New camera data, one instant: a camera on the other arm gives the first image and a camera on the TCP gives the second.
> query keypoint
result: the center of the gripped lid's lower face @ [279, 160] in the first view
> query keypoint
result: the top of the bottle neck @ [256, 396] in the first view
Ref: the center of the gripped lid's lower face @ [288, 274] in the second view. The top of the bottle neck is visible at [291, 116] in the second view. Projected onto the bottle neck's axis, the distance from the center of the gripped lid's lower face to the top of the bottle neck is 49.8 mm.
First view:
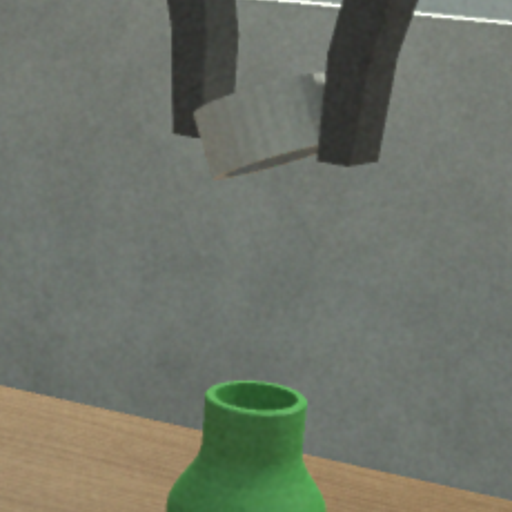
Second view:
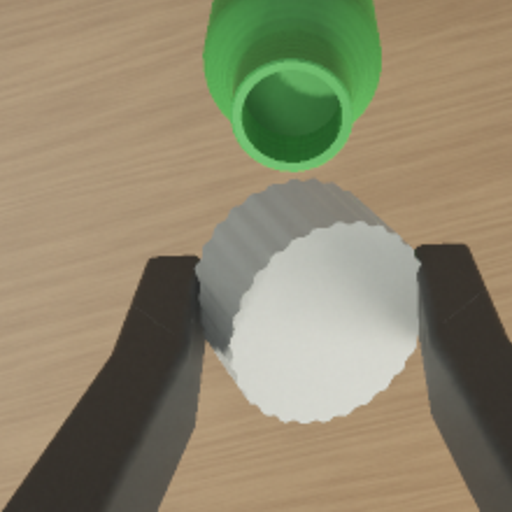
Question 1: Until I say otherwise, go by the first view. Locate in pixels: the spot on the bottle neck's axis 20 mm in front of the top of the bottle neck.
[264, 304]
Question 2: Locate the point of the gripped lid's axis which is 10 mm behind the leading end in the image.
[265, 111]
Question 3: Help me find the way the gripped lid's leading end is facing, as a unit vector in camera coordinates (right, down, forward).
[0.27, 0.96, 0.05]
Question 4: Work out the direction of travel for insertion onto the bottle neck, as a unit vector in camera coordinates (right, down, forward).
[-0.07, 0.95, 0.31]
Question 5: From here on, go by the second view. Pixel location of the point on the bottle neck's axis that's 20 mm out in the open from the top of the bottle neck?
[291, 170]
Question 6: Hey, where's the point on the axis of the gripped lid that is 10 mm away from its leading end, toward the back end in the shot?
[320, 310]
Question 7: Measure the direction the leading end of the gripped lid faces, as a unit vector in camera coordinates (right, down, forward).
[-0.40, -0.23, 0.89]
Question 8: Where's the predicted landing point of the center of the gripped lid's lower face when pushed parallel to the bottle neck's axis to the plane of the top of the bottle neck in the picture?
[290, 119]
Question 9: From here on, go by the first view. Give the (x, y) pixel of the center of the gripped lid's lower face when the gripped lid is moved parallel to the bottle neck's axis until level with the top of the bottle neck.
[258, 396]
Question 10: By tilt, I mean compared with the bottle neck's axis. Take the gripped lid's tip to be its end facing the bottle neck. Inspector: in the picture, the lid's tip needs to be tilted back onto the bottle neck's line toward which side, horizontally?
Left
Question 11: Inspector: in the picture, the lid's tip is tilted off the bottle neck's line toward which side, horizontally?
Right
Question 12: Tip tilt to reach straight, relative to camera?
14° away from the camera.
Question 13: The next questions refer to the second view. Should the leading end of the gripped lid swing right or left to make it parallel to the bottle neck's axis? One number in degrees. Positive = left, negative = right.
-25
